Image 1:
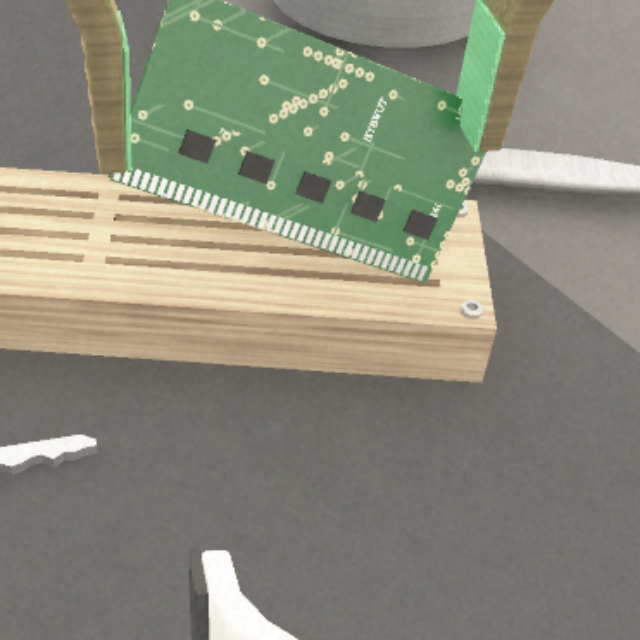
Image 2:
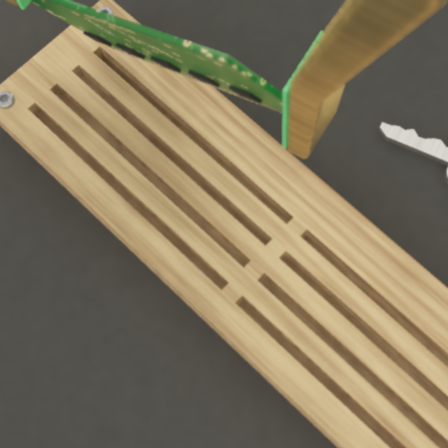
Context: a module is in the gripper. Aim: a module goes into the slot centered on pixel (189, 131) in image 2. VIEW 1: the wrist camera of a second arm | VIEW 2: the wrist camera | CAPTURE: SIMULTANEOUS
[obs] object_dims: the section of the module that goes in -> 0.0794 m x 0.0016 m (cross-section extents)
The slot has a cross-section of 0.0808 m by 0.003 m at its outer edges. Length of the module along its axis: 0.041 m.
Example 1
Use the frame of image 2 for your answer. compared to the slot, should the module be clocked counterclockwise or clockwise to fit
clockwise
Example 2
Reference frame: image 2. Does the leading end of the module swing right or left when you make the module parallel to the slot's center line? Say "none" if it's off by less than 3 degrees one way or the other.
left
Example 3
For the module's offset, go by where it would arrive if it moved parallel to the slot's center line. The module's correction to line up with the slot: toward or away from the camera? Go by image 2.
Toward
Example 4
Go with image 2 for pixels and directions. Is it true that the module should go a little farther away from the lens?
No
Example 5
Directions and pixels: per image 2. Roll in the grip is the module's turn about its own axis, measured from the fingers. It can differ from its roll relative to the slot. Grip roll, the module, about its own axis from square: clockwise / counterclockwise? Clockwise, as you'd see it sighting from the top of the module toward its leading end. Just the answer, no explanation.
counterclockwise
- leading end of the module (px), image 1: (275, 233)
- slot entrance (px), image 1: (272, 271)
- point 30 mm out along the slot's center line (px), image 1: (281, 164)
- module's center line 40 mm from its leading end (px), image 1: (346, 58)
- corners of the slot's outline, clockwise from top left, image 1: (107, 256), (437, 279), (438, 287), (106, 264)
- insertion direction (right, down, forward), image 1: [-0.05, 0.69, 0.72]
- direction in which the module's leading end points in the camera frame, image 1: [-0.36, 0.86, 0.35]
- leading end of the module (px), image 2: (206, 81)
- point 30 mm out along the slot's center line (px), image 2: (175, 79)
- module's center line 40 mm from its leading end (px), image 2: (101, 16)
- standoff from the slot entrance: 17.9 mm
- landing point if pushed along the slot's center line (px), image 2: (212, 111)
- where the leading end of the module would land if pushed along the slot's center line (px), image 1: (270, 296)
